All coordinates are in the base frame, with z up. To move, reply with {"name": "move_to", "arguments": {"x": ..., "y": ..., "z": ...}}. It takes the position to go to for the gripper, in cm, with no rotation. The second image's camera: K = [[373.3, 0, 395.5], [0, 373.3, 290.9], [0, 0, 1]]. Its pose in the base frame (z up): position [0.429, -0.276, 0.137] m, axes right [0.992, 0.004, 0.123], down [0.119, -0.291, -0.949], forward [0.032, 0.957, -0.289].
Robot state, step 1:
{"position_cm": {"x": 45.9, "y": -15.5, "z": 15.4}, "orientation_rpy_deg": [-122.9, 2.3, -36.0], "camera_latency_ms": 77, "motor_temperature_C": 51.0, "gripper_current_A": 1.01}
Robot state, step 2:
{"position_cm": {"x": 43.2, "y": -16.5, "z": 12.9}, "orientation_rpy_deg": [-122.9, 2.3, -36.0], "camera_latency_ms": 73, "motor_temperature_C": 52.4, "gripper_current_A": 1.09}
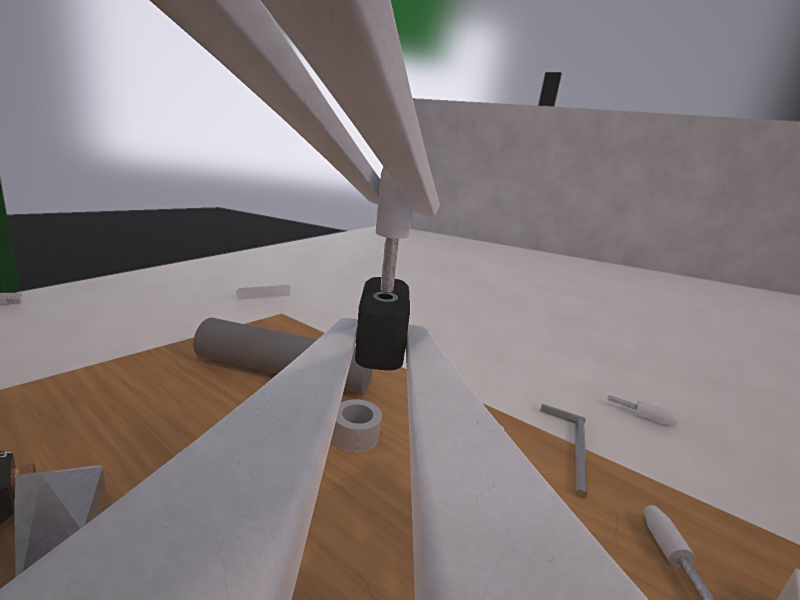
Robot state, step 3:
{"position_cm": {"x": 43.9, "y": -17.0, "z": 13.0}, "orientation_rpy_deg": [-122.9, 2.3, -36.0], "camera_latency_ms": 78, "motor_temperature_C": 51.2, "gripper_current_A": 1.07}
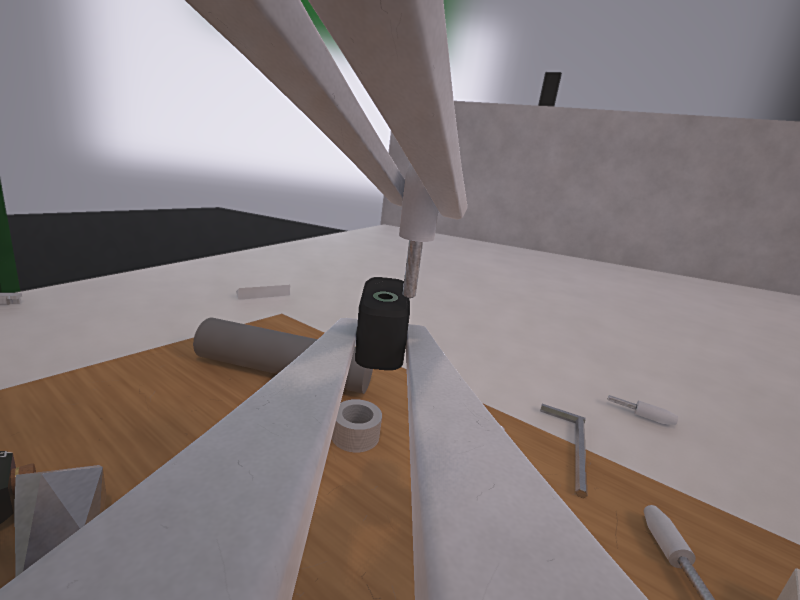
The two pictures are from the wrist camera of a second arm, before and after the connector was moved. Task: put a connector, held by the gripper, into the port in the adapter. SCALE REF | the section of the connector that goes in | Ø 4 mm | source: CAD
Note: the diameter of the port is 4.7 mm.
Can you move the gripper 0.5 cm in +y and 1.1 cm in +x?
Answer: {"name": "move_to", "arguments": {"x": 45.0, "y": -16.5, "z": 13.0}}

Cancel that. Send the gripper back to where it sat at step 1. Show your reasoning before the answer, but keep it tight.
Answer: Now at {"x": 43.9, "y": -17.0, "z": 13.0}
Move by {"x": 2.0, "y": 1.5, "z": 2.4}
x: 43.9 + 2.0 = 45.9
y: -17.0 + 1.5 = -15.5
z: 13.0 + 2.4 = 15.4
=> {"name": "move_to", "arguments": {"x": 45.9, "y": -15.5, "z": 15.4}}
